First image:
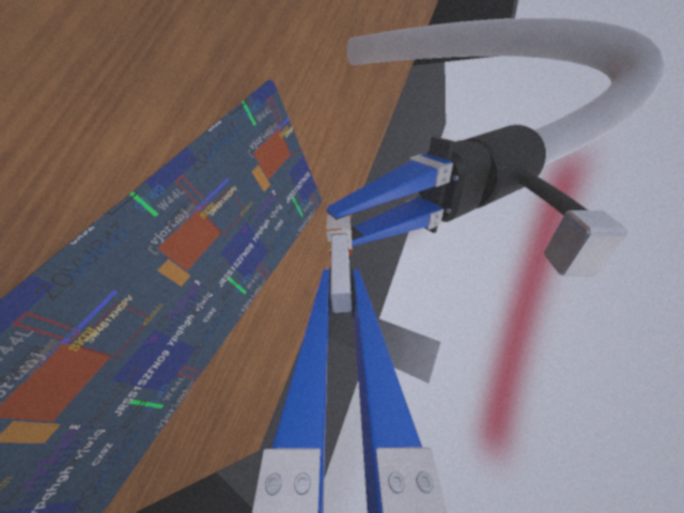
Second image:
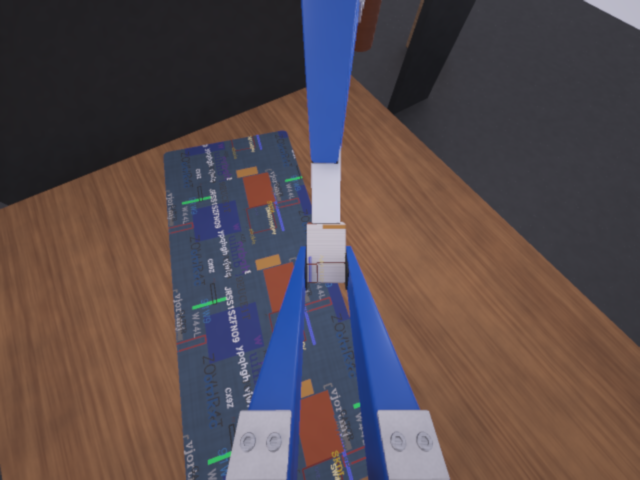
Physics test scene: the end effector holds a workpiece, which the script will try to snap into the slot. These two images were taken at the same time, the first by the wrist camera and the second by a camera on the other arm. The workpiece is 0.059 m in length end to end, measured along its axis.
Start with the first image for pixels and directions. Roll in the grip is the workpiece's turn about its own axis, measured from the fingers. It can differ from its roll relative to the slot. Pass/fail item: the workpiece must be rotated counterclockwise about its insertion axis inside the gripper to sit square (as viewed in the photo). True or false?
False
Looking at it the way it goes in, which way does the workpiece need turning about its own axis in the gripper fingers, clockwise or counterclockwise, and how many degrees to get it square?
6° clockwise
